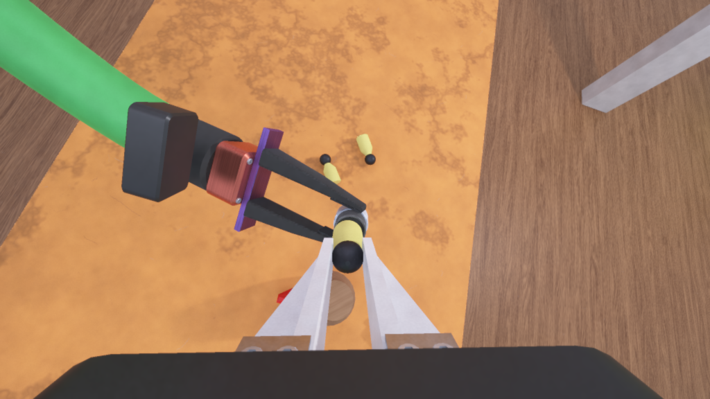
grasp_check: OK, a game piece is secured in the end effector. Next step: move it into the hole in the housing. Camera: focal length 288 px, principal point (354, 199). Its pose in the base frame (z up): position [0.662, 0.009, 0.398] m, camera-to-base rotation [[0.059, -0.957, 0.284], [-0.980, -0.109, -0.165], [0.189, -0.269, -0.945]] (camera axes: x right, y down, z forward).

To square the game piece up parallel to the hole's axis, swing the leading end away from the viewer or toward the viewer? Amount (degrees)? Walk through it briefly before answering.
Leading end at (347, 234)
30 mm back along its center line: (347, 249)
If it were straight, that would be at (344, 252)
The difference has a component of 3.1 px toward the viewer
At about 1.56 px/mm, that's 3.1 / 1.56 = 2.0 mm
Its back end leans asin(2.0 / 30) = 4° that way, so its leading end points away from the viewer
Final answer: 4° toward
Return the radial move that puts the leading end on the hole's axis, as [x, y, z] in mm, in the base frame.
[-2.4, -1.2, -1.2]
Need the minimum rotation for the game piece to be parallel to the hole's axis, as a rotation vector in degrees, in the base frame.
[-3, -4, -1]
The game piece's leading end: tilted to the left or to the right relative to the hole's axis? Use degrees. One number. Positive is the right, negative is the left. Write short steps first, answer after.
Leading end at (347, 234)
30 mm back along its center line: (347, 249)
If it were straight, that would be at (344, 252)
The difference has a component of 2.6 px to the right
At about 1.69 px/mm, that's 2.6 / 1.69 = 1.5 mm
Its back end leans asin(1.5 / 30) = 3° that way, so its leading end points to the left
Final answer: -3
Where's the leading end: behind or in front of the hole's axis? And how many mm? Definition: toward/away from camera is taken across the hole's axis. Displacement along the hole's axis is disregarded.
2.7 mm in front
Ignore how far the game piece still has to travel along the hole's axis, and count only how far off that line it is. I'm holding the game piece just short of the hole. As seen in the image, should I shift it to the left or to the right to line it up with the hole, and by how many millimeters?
To the right, 1.2 mm
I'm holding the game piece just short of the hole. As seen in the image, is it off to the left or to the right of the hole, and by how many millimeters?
To the left, 1.2 mm
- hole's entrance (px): (349, 230)
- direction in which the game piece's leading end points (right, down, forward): [-0.03, -0.19, 0.98]
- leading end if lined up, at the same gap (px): (348, 237)
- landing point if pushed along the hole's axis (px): (348, 227)
